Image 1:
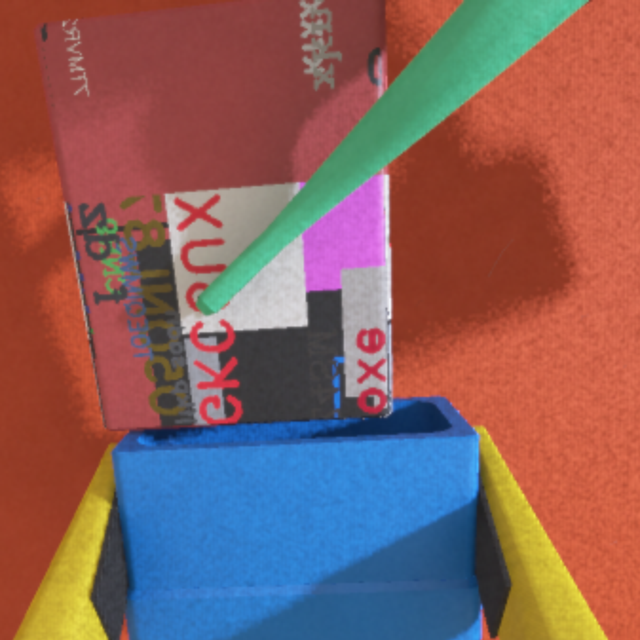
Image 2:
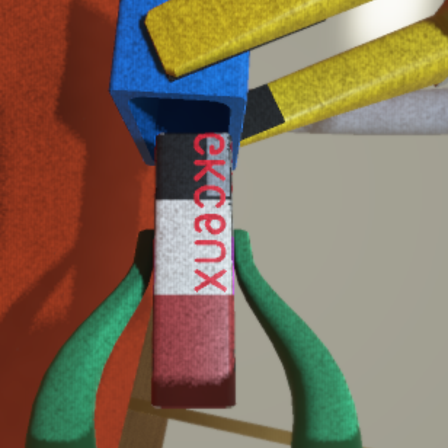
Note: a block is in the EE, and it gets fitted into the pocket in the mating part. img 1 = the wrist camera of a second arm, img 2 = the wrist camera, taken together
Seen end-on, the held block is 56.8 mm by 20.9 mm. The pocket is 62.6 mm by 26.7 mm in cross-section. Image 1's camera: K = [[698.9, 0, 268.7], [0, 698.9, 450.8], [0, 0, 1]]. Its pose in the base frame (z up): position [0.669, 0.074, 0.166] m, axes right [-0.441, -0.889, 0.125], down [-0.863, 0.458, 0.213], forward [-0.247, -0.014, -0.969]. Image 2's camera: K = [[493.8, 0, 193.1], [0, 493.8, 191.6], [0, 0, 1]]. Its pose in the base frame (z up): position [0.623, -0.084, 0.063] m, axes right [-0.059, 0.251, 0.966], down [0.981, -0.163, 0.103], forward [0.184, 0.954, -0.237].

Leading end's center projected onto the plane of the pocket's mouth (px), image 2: x=194, y=148
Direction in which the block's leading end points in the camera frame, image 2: [0.00, -0.98, 0.20]
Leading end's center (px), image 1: x=249, y=408
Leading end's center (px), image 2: x=193, y=159
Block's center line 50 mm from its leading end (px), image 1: x=224, y=144
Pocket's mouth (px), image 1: x=293, y=421
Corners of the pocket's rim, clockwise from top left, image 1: x=158, y=413, x=431, y=399, x=457, y=431, x=131, y=446
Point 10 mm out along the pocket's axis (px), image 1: x=290, y=374
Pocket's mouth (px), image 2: x=184, y=139
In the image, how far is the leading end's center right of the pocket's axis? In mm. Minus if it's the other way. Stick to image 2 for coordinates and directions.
+3.3
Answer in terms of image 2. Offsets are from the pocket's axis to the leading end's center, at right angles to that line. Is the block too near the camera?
No
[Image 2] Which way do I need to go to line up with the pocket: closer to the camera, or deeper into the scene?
Closer to the camera.
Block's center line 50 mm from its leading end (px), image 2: x=193, y=318
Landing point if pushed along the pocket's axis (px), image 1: x=251, y=426
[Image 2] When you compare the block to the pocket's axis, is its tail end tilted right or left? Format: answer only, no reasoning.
Right
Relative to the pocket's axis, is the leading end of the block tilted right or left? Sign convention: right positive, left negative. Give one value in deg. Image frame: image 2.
-4
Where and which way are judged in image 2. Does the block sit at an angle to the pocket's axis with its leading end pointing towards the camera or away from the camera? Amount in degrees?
Towards, 1°
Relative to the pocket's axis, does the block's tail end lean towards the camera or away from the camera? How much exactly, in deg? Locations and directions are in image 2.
Away, 1°
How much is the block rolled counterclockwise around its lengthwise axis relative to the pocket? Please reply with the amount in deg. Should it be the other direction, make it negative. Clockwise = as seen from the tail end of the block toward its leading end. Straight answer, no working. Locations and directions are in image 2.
-2
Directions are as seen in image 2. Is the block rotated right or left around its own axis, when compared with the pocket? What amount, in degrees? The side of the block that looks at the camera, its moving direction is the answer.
Right, 2°
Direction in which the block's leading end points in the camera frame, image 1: [0.08, 0.93, 0.37]
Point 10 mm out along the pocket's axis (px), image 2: x=182, y=170
